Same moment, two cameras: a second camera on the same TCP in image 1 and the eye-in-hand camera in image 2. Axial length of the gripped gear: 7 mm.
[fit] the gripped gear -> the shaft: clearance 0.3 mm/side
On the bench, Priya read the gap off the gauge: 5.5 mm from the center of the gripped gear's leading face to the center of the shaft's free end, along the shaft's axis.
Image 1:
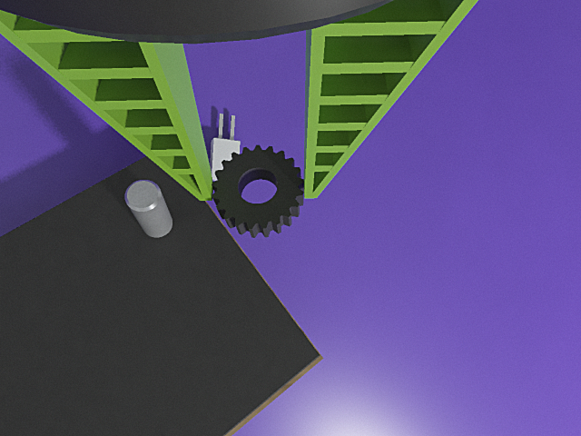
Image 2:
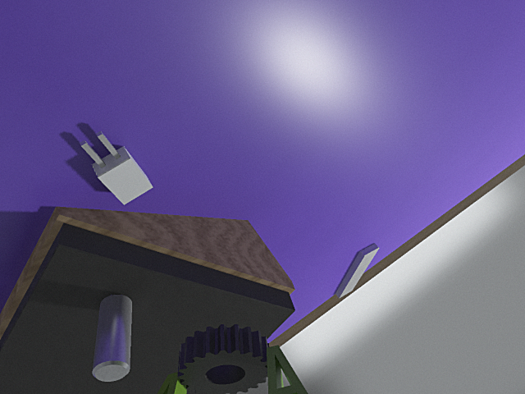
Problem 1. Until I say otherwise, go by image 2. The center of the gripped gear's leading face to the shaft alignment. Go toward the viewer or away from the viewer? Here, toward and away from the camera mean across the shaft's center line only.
Away

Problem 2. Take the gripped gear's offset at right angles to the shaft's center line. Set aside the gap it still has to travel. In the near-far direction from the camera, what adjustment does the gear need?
Move it farther from the camera.

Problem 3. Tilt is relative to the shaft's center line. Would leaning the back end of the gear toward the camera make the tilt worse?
No

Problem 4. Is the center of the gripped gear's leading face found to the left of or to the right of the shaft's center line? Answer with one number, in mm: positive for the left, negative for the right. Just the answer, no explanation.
-32.4

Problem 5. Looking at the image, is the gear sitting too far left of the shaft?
No
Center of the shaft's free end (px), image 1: (142, 194)
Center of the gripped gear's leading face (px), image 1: (260, 196)
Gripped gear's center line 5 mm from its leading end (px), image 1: (258, 189)
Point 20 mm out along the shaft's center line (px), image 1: (125, 162)
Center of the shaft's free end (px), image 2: (111, 373)
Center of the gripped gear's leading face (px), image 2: (224, 349)
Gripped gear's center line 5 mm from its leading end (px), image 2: (225, 366)
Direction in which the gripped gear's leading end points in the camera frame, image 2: [-0.10, -0.62, 0.77]
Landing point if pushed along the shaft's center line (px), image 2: (221, 333)
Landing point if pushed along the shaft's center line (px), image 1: (259, 203)
